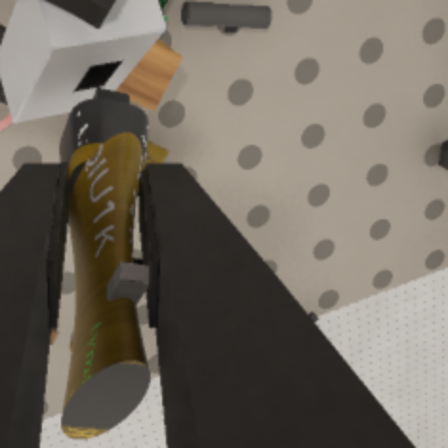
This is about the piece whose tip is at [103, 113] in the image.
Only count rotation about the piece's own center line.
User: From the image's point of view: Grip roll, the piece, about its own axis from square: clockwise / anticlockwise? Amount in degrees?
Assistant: Clockwise, 15°
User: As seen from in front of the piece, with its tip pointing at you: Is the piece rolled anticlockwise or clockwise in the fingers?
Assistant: Anticlockwise
